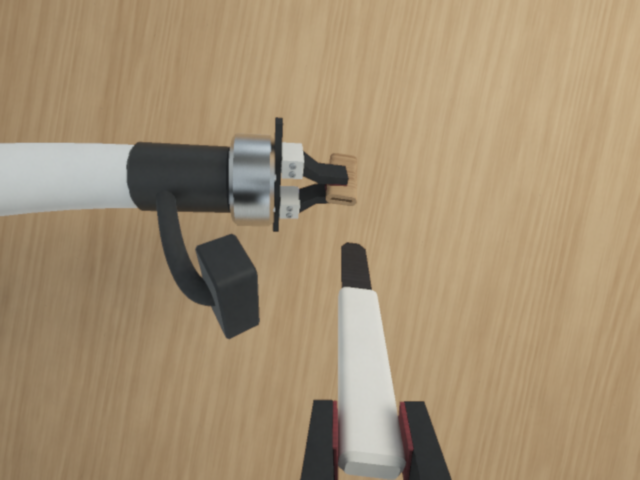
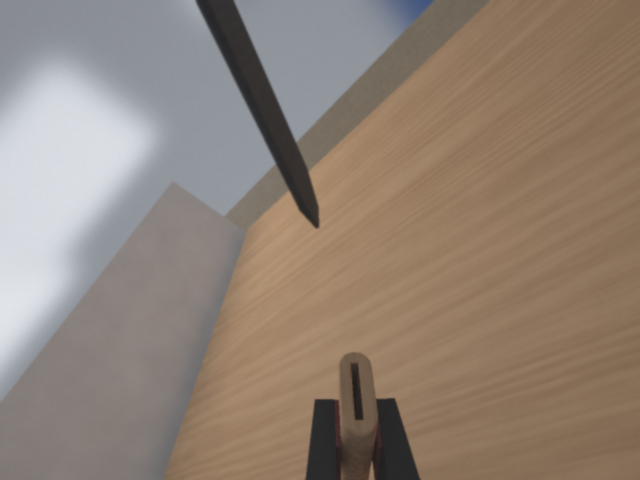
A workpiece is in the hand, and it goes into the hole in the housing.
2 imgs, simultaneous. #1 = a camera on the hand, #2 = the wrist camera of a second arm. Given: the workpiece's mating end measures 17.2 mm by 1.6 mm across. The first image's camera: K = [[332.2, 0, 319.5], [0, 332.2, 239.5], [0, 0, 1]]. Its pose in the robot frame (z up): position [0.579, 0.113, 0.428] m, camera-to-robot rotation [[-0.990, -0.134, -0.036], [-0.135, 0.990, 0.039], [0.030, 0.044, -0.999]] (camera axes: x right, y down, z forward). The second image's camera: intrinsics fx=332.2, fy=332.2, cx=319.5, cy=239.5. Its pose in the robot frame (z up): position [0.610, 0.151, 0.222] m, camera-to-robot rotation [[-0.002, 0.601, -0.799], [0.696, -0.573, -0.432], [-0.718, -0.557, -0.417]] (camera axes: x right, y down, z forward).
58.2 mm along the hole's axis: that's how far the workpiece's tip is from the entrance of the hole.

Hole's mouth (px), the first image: (341, 200)
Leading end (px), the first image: (352, 243)
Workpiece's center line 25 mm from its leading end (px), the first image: (354, 261)
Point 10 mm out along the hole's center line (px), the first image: (340, 207)
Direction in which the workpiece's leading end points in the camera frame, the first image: [0.05, -0.46, 0.89]
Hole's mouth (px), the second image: (356, 389)
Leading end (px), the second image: (317, 217)
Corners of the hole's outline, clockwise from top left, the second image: (350, 362), (358, 362), (364, 419), (355, 419)
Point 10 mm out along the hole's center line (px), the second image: (358, 370)
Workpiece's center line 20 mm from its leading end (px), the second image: (279, 135)
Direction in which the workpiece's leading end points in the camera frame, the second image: [0.35, 0.74, 0.58]
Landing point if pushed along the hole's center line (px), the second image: (323, 365)
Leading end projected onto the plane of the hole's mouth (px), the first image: (353, 192)
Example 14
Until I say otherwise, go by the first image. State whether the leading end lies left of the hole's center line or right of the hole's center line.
Right
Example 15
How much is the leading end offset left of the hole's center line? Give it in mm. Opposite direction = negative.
-9.7
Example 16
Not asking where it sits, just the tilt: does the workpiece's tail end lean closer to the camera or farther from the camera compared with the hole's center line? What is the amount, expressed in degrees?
19° closer
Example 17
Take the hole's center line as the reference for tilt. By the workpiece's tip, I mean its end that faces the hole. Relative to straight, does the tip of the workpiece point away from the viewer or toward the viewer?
away
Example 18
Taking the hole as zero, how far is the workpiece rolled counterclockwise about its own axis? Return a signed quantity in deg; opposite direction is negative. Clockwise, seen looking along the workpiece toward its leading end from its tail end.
+1
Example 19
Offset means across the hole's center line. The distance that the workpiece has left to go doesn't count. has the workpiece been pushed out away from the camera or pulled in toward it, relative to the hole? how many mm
pulled in toward the camera, 8.8 mm
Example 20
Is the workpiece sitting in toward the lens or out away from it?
in
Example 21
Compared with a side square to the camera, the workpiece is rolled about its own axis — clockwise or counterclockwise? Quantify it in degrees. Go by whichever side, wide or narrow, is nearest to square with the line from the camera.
13° clockwise
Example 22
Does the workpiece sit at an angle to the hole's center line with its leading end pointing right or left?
Left
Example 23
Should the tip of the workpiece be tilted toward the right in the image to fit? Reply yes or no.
yes
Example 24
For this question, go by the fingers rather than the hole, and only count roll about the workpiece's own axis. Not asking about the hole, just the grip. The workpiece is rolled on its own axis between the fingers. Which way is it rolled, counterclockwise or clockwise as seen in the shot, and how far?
Clockwise, 9°
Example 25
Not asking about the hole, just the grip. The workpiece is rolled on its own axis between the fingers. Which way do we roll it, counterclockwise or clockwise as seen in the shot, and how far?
Counterclockwise, 9°
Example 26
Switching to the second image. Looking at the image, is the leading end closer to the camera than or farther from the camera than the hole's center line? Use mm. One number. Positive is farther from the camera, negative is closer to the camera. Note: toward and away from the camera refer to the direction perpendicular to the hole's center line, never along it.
+7.7
